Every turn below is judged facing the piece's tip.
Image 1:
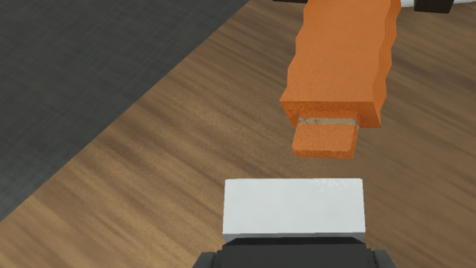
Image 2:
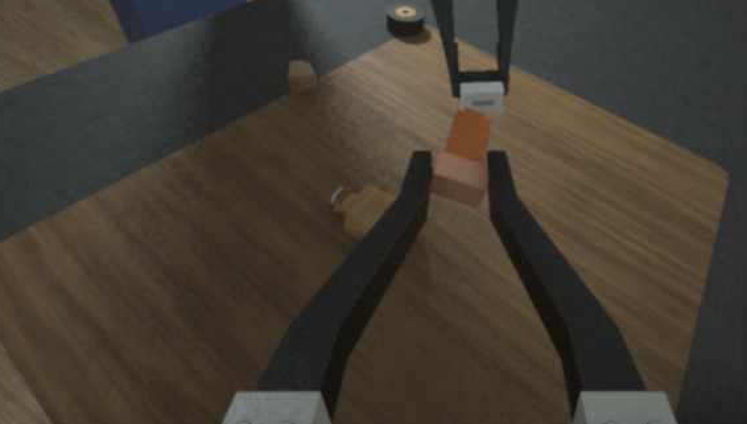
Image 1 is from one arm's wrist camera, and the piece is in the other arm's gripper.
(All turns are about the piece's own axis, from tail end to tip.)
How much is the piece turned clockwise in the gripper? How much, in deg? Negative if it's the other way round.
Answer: -18
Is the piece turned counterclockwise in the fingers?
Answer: yes
